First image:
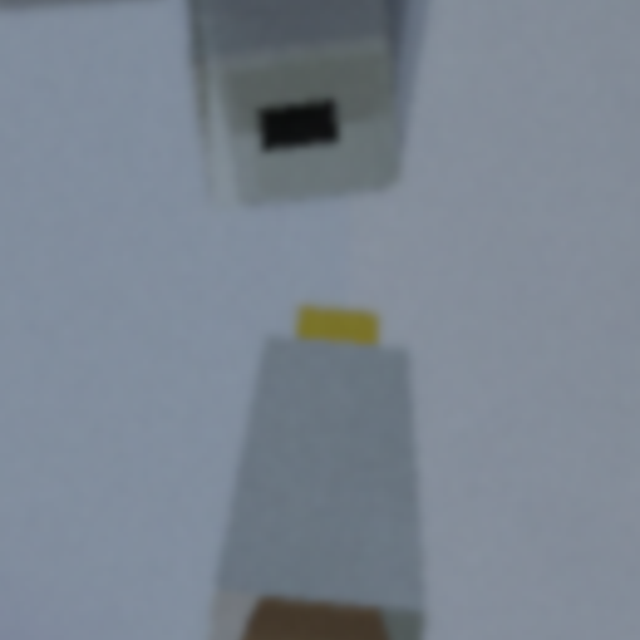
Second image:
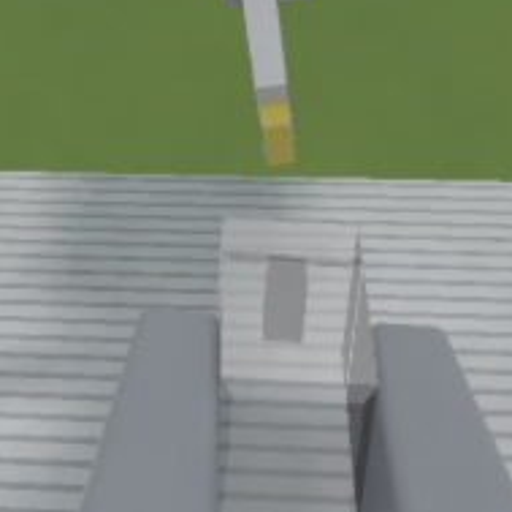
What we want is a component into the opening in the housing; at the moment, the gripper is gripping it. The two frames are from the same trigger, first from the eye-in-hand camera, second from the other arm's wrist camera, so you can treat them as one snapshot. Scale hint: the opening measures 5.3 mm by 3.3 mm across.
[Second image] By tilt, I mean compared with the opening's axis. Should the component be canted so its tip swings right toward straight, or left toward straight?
Left
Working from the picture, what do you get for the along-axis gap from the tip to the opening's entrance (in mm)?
28.1
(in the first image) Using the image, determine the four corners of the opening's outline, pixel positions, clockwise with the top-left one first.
(256, 108), (335, 98), (340, 142), (262, 152)
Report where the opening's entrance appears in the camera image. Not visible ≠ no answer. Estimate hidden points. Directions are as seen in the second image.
(284, 283)
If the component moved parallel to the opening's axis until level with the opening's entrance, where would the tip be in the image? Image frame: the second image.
(285, 296)
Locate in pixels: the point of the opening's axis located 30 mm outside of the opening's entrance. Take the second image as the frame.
(277, 124)
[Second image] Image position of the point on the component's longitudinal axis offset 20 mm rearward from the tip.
(266, 51)
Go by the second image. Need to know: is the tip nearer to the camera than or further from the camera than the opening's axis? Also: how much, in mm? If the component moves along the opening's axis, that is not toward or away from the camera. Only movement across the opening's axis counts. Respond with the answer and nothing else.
1.4 mm further
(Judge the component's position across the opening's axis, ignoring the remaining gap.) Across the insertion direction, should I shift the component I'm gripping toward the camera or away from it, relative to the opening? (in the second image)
I should shift it toward the camera.
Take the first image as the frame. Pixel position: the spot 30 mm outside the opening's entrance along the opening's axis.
(314, 344)
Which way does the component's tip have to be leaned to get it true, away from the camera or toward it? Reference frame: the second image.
Toward
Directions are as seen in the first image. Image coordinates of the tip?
(336, 328)
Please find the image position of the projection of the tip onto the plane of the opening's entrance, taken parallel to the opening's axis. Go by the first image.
(319, 126)
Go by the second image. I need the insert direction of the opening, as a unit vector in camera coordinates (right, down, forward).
[-0.02, 0.51, -0.86]
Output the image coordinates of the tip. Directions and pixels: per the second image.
(278, 145)
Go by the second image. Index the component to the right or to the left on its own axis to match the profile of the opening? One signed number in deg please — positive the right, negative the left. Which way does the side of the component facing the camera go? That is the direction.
+12
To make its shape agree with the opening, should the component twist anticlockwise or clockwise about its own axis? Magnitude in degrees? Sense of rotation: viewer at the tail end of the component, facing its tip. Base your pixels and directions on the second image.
12° anticlockwise
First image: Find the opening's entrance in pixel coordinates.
(298, 125)
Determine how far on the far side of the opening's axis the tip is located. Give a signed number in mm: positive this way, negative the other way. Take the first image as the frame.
+0.2
